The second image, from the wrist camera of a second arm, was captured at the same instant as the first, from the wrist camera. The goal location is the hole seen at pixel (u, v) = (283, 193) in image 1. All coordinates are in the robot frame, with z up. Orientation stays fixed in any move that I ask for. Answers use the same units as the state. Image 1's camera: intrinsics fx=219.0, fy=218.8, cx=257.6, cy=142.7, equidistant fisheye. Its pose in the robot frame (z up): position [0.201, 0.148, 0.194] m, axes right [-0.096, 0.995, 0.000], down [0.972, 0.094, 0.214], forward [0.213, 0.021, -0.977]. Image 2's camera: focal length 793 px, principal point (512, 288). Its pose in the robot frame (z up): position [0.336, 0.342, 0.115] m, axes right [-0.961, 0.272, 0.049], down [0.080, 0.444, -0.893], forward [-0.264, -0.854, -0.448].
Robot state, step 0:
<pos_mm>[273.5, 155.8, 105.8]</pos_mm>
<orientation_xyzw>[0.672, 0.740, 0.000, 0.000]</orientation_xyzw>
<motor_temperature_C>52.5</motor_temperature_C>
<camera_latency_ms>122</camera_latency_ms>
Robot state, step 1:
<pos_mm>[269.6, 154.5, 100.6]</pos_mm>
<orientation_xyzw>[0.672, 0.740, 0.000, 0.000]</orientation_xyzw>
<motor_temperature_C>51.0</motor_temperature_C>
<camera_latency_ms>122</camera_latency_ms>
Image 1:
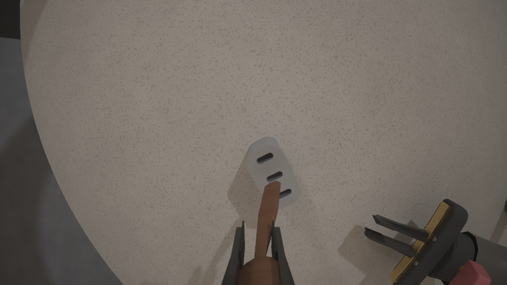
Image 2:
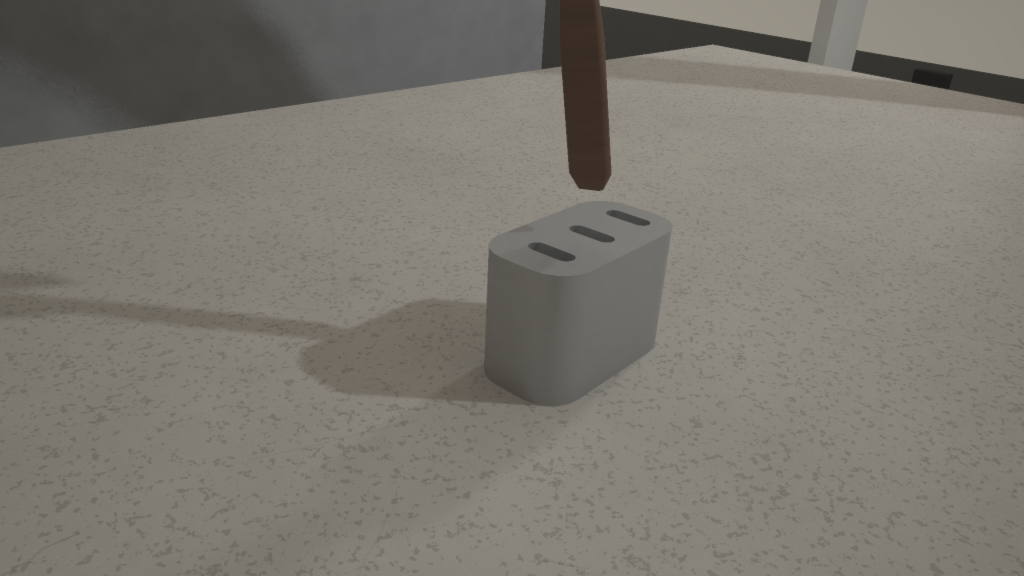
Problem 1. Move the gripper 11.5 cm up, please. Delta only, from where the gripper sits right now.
[0.0, 0.0, 115.0]
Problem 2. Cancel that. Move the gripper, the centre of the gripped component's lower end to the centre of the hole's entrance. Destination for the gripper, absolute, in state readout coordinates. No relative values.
[283.0, 165.5, 89.0]
